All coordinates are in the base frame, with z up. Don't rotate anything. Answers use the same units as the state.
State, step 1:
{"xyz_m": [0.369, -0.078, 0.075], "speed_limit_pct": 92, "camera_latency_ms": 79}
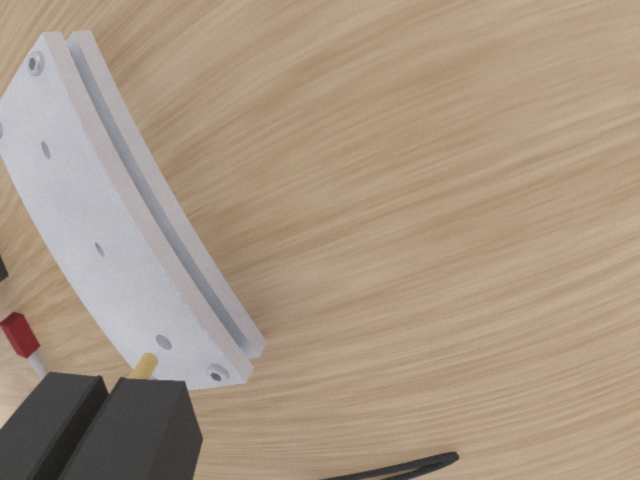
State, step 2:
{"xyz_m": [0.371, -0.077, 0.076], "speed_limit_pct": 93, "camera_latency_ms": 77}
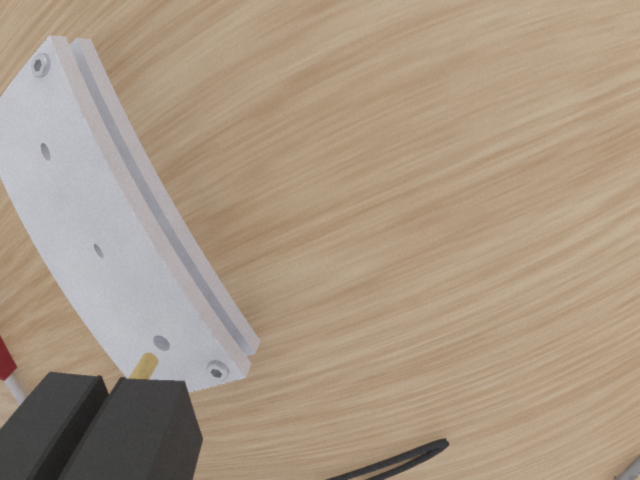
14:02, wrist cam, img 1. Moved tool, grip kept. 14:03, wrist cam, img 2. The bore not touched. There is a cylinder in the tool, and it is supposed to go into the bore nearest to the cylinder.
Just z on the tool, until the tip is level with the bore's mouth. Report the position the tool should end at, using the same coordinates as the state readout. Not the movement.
[0.371, -0.077, 0.069]
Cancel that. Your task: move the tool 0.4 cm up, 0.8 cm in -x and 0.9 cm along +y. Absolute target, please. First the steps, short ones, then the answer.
Now at [0.371, -0.077, 0.076]
Move by [-0.008, 0.009, 0.004]
x: 0.371 - 0.008 = 0.363
y: -0.077 + 0.009 = -0.068
z: 0.076 + 0.004 = 0.080
So: [0.363, -0.068, 0.080]
